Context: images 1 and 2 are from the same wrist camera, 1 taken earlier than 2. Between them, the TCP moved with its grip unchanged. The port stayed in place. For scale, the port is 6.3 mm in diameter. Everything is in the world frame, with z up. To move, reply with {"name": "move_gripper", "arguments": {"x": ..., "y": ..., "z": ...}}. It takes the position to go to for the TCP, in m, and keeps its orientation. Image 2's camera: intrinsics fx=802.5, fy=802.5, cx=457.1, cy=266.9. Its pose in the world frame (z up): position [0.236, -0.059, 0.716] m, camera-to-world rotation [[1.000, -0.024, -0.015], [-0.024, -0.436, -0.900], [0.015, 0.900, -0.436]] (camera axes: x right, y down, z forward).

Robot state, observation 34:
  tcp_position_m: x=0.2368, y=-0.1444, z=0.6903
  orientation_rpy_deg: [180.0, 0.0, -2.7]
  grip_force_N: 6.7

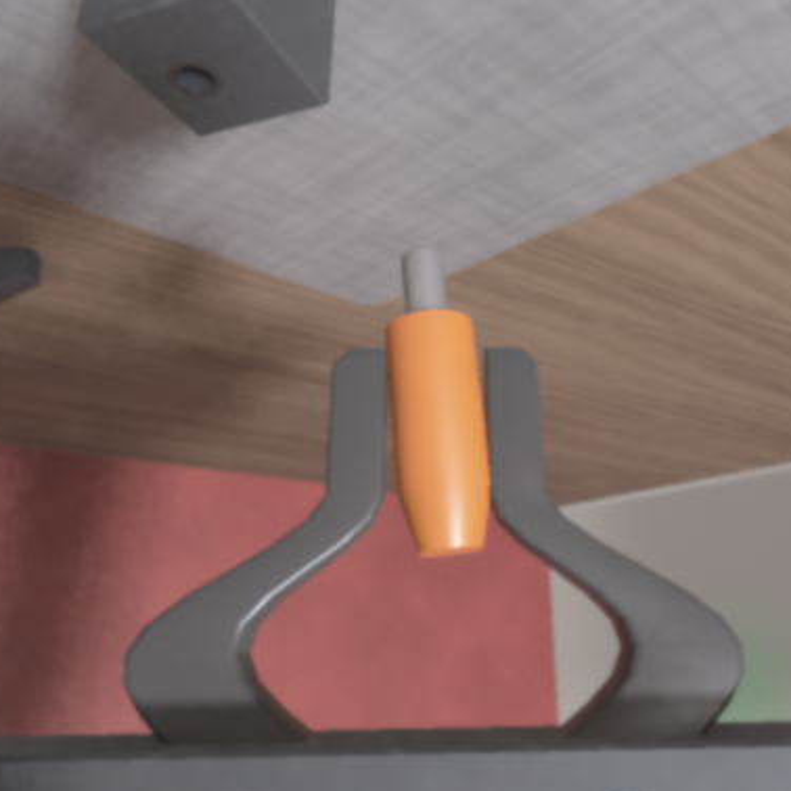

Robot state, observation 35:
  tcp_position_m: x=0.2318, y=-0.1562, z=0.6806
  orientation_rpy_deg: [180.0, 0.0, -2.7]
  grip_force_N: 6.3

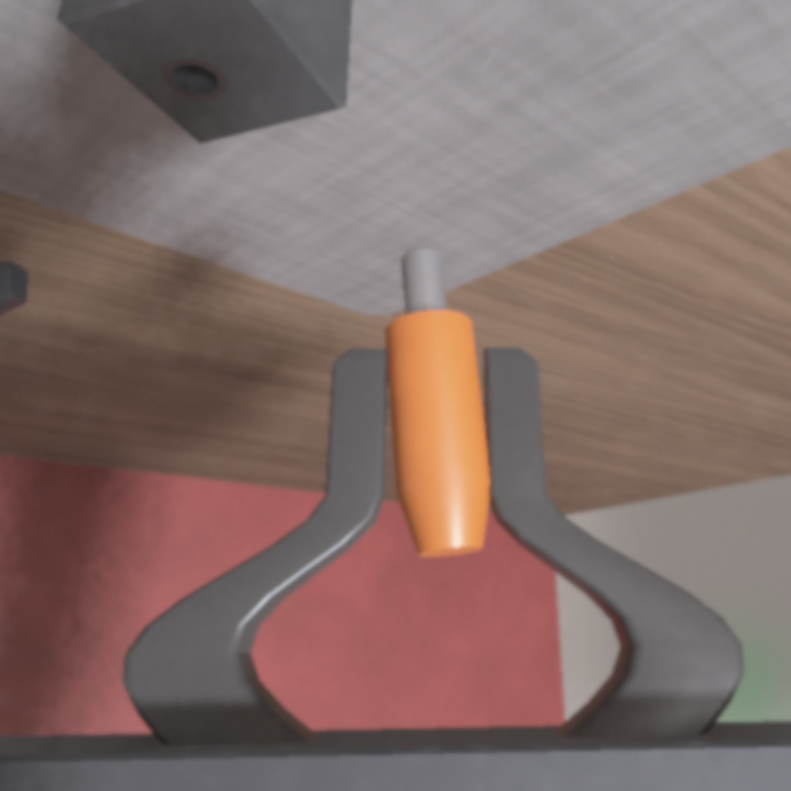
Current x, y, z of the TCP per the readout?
x=0.2318, y=-0.1562, z=0.6806
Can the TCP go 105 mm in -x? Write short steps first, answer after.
Now at x=0.2318, y=-0.1562, z=0.6806
Move by x=-0.1050, y=0.0000, z=0.0000
x: 0.2318 - 0.1050 = 0.1268
y: -0.1562 + 0.0000 = -0.1562
z: 0.6806 + 0.0000 = 0.6806
=> {"name": "move_gripper", "arguments": {"x": 0.1268, "y": -0.1562, "z": 0.6806}}
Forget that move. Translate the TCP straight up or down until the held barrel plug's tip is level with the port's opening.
{"name": "move_gripper", "arguments": {"x": 0.2318, "y": -0.1562, "z": 0.6599}}
